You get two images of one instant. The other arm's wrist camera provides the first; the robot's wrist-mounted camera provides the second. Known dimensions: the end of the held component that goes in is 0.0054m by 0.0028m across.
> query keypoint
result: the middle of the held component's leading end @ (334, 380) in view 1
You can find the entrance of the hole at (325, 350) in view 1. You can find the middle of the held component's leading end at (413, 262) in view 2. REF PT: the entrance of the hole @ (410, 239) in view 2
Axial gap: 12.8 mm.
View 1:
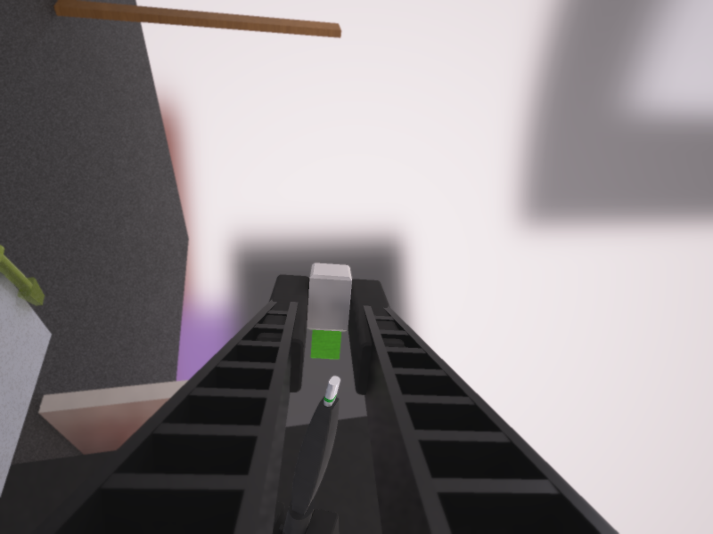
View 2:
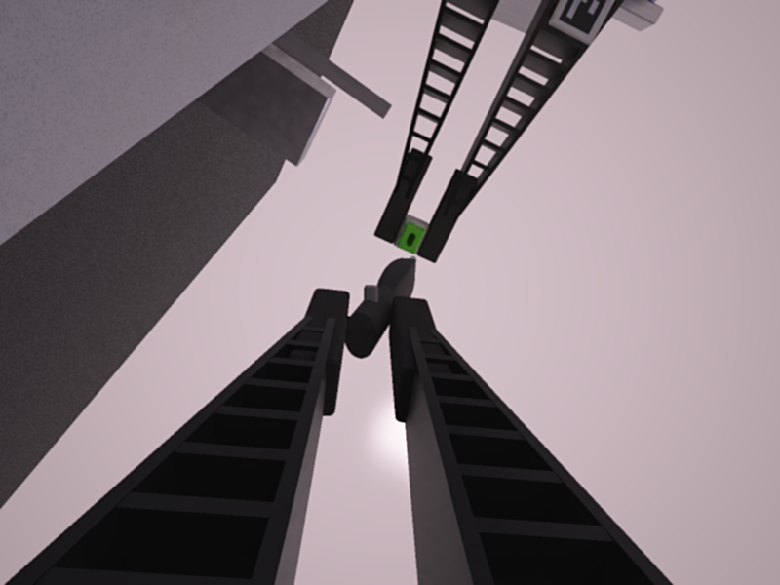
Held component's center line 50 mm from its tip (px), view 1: (303, 501)
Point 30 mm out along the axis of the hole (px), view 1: (318, 441)
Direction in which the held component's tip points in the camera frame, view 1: [0.23, -0.92, -0.32]
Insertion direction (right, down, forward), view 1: [0.09, -0.96, -0.26]
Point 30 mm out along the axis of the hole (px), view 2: (410, 254)
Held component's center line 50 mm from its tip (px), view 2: (384, 302)
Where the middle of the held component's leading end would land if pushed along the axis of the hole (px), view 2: (413, 256)
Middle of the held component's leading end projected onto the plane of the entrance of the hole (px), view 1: (337, 342)

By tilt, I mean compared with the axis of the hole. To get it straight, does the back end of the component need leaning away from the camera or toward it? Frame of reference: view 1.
Toward the camera

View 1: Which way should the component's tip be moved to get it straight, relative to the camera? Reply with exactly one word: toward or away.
away

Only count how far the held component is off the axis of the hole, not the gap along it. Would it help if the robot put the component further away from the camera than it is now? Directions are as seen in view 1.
No

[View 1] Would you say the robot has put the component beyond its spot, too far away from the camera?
Yes

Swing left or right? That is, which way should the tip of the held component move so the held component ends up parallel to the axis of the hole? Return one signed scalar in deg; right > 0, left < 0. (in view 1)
-8

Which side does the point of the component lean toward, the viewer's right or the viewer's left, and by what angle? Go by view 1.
The viewer's right, 8°

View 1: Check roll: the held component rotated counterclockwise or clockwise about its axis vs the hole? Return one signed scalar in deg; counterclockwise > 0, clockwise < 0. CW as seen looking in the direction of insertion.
21

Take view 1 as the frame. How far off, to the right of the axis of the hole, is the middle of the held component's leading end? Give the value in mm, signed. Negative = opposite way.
3.4
